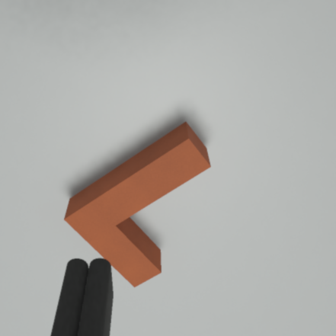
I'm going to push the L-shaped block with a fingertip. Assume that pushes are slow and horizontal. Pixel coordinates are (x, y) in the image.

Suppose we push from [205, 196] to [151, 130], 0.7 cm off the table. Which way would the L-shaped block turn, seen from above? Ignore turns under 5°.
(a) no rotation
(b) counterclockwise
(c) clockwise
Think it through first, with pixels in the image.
In the image, it goes mostly up.
The center of mass is at [132, 206].
The push's line passes right of the center of mass.
Pushing up, right of the center of mass, turns it counterclockwise.
Answer: b
